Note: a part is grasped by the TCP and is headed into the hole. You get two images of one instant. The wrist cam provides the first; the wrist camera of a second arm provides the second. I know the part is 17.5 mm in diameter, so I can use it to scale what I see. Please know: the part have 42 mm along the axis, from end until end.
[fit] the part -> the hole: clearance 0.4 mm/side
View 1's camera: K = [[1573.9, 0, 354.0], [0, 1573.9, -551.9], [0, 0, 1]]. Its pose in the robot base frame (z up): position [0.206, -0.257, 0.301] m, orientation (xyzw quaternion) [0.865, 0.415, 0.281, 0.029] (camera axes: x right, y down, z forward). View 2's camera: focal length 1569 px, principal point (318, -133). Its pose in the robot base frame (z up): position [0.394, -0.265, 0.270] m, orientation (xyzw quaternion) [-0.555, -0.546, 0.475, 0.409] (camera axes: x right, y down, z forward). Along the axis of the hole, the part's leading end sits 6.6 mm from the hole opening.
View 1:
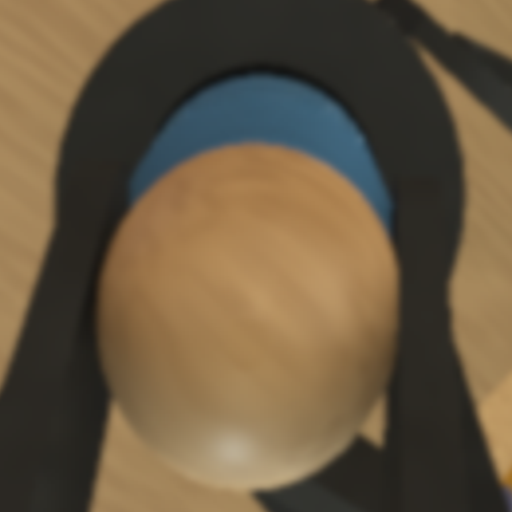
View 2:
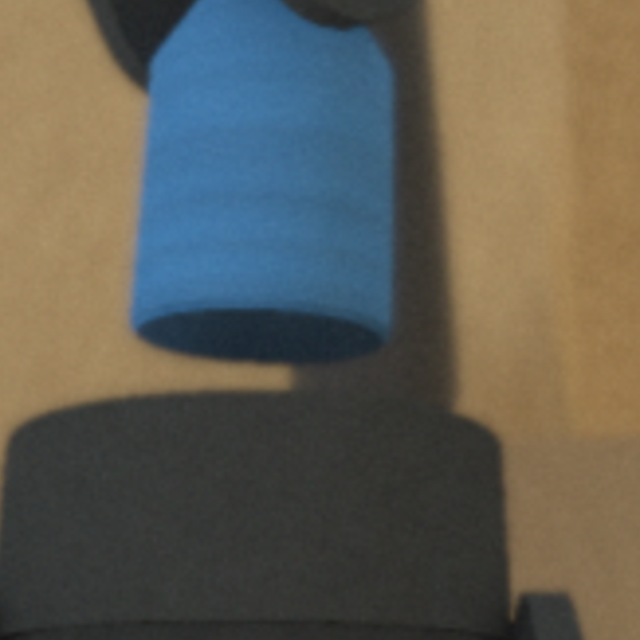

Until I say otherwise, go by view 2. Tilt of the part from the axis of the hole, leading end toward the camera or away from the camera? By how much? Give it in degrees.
away, 1°

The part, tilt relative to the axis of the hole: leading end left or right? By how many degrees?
left, 2°

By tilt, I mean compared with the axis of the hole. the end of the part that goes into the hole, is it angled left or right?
left
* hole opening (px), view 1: (259, 191)
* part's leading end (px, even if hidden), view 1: (258, 206)
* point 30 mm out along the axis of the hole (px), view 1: (234, 271)
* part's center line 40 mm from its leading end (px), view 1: (247, 336)
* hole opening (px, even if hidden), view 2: (255, 443)
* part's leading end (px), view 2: (259, 339)
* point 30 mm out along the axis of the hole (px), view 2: (264, 23)
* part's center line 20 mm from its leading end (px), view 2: (272, 61)
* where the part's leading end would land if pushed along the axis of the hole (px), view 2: (257, 442)
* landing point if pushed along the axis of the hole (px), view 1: (263, 191)
